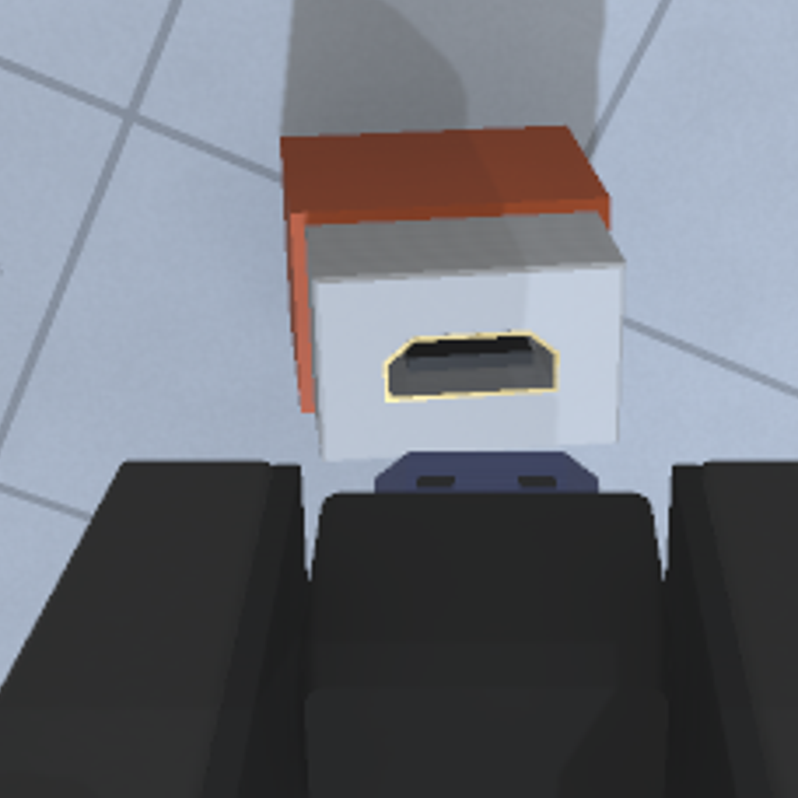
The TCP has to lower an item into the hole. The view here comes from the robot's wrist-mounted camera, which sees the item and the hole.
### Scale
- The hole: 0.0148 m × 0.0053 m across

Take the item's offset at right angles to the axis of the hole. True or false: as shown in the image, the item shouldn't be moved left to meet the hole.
True
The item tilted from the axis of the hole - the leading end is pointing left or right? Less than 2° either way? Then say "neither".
right
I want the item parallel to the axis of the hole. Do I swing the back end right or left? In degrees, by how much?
8° right
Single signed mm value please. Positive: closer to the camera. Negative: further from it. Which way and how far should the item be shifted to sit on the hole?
-13.4
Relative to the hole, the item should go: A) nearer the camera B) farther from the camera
B
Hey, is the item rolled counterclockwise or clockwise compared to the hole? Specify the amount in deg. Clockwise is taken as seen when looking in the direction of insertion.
0°
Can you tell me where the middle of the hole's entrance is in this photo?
(472, 365)
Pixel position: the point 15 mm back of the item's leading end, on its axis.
(486, 608)
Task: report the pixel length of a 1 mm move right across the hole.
11.3
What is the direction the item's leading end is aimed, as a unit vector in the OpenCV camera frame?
[0.00, -0.49, 0.87]
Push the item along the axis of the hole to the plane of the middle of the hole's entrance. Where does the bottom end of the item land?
(412, 234)
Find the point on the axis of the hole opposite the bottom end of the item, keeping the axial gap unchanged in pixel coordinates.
(561, 641)
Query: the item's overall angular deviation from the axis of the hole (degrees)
8
